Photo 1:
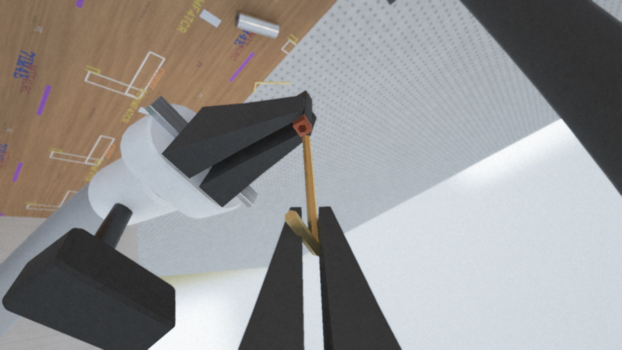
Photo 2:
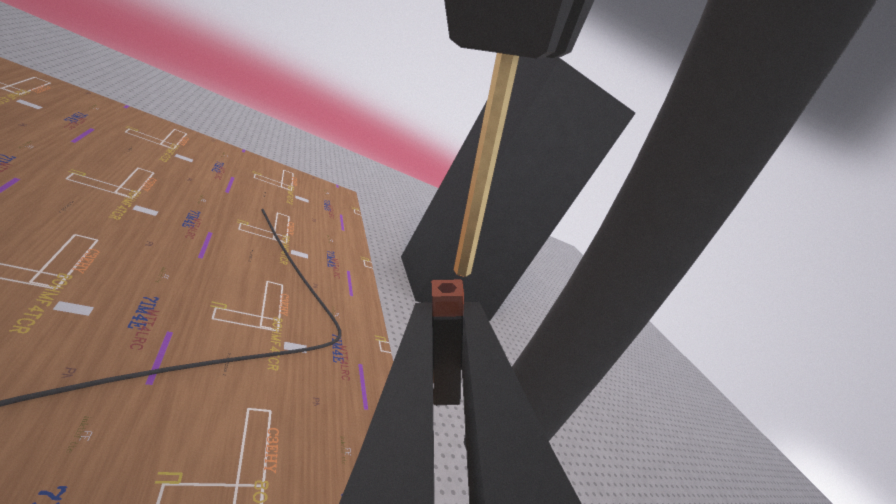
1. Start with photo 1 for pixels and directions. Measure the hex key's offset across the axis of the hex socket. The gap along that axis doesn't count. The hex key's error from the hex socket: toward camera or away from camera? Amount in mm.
Away from camera, 2.6 mm.
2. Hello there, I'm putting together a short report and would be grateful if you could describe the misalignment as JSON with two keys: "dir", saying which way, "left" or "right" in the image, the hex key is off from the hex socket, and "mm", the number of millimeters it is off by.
{"dir": "right", "mm": 2.2}
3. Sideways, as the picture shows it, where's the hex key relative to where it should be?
Too far right
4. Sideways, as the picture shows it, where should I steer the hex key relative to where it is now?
Further left
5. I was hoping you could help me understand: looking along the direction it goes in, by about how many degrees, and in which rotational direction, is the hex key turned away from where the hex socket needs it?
11° clockwise
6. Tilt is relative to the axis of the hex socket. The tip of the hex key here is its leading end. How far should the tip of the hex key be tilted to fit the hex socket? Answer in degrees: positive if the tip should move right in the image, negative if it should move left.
+5°
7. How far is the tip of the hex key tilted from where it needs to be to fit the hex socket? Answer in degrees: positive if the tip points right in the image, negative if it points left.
-5°
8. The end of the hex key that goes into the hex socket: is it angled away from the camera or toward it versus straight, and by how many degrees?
Toward the camera, 7°
